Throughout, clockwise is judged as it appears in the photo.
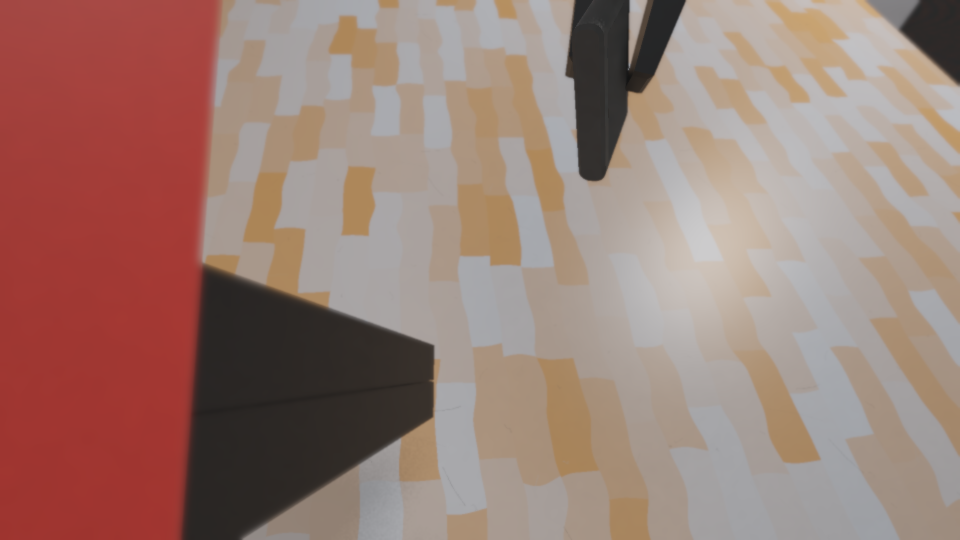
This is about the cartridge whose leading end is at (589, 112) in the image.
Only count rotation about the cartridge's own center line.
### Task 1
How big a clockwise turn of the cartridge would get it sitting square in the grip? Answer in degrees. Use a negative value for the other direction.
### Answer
17

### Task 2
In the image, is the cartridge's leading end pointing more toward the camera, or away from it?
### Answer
Toward
